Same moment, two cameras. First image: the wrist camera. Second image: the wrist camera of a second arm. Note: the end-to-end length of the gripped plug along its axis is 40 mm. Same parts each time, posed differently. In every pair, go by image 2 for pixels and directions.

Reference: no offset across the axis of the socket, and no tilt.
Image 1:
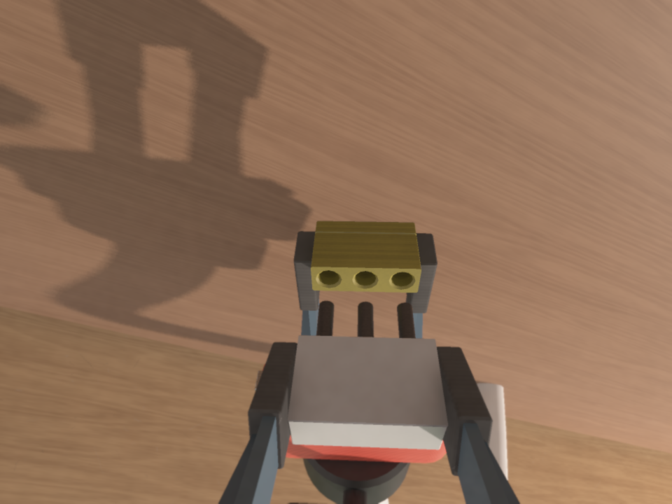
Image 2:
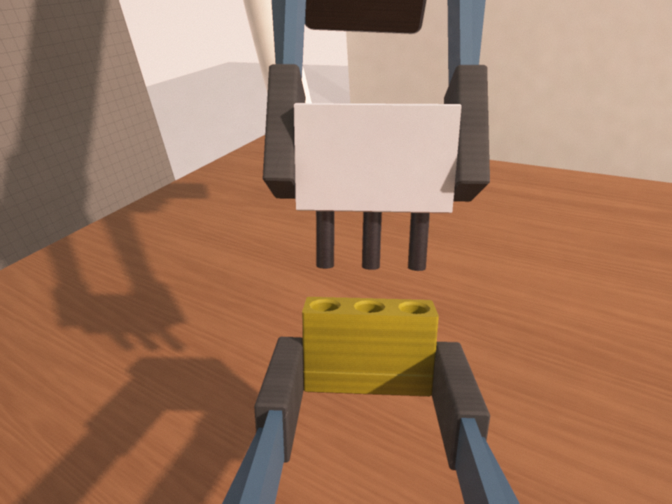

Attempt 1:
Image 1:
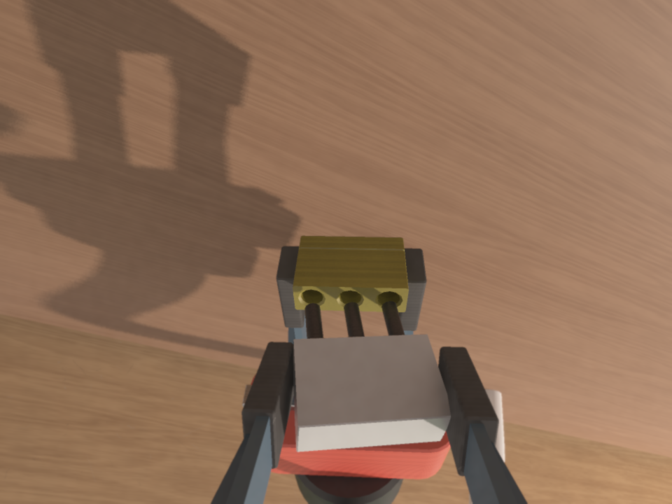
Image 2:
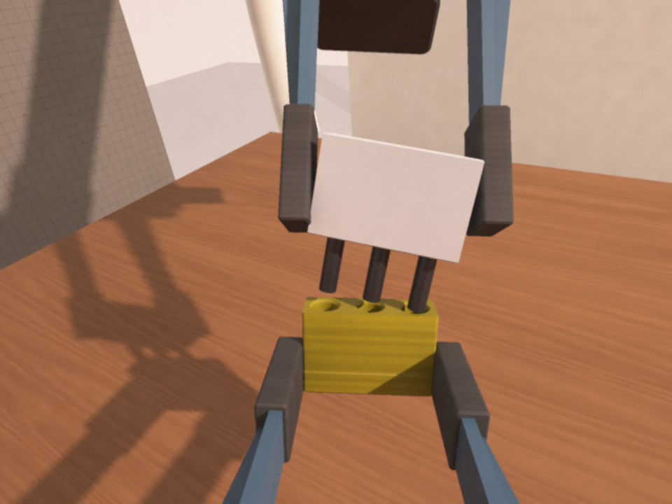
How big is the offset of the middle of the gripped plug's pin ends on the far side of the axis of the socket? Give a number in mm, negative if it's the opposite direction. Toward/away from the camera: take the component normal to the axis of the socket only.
-0.8
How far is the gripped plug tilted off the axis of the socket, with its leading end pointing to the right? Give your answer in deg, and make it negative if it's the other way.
-9
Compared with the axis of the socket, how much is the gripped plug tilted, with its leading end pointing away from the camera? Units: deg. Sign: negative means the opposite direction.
-1
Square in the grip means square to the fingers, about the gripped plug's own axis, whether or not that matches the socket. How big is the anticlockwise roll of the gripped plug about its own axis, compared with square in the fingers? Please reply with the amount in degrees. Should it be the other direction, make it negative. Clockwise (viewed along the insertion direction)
-6
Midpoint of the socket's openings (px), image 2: (369, 306)

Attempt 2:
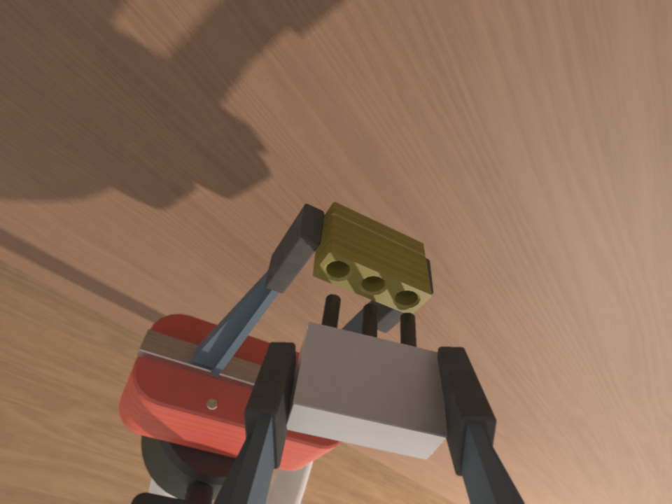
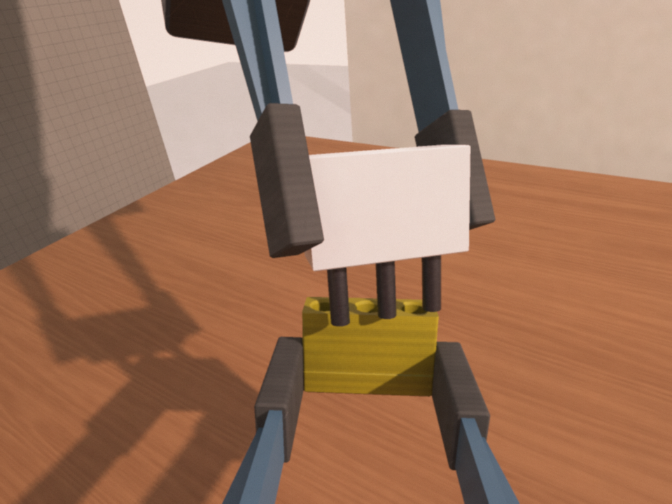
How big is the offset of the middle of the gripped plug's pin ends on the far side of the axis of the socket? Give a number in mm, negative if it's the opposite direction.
-7.9
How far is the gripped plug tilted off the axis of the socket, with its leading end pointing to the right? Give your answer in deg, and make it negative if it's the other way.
4
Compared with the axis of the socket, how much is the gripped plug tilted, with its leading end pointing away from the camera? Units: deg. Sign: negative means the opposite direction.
-1
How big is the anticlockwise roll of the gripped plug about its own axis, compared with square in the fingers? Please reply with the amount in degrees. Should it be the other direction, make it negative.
-14
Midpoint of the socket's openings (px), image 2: (369, 306)
